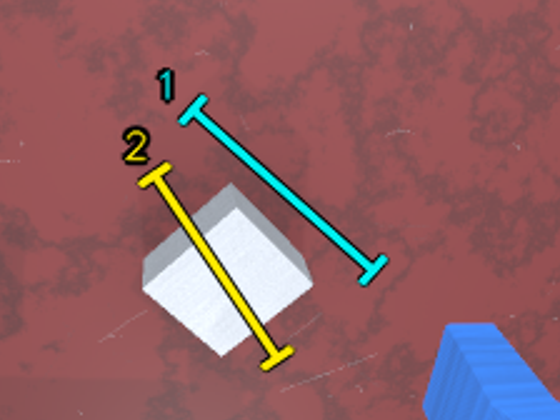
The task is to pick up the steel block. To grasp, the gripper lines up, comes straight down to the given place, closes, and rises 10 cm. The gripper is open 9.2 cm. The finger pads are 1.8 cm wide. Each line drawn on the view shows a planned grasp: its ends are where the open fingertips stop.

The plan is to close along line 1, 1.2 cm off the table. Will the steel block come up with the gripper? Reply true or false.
false
